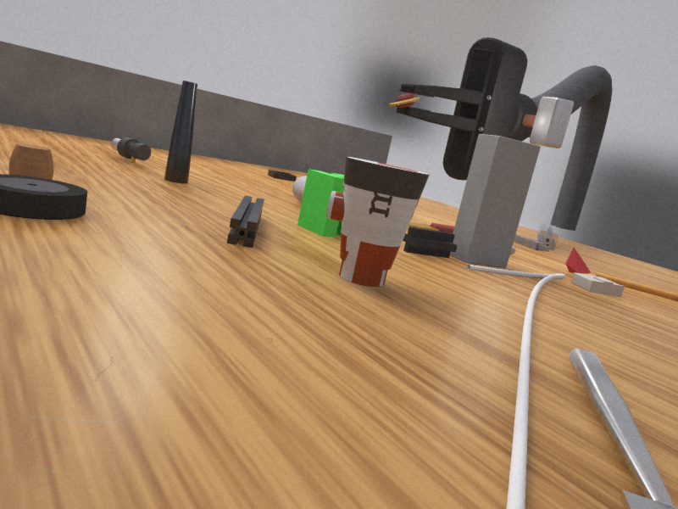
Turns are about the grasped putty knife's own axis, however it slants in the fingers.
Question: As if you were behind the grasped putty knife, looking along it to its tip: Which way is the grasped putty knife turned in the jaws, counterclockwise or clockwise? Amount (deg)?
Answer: 22° clockwise
